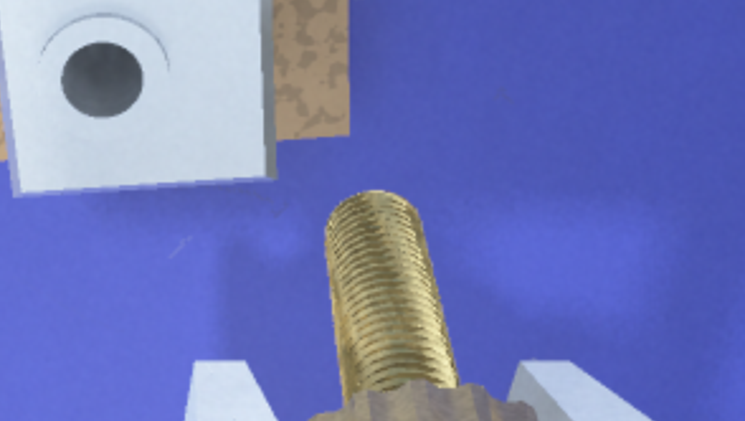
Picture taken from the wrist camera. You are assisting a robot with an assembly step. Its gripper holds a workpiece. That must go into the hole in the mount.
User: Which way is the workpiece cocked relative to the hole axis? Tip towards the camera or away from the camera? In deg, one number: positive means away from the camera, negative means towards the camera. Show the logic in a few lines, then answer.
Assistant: If it were straight, the workpiece would be seen about 29° from end-on
It's seen about 26° from end-on
Its rear end leans 29 - 26 = 3° towards the camera, so its tip points away from the camera
=> 3
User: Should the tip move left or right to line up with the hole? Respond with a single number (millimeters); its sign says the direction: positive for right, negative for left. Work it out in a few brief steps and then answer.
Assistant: Tip at (372, 230), hole at (102, 80)
Gap along the axis ≈ 35.1 mm
Pushed straight in, it lands at (351, 98)
Its miss has a component of 249.5 px right
Scale that way ≈ 8.07 px/mm
Offset = 249.5 / 8.07 = 30.9 mm
=> -30.9
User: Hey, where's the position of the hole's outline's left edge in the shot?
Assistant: (61, 82)
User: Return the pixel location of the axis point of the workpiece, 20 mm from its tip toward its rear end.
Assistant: (388, 321)
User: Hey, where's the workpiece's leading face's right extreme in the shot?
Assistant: (419, 229)
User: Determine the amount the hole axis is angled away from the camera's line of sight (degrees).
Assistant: 23
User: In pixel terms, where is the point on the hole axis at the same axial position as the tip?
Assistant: (79, 204)
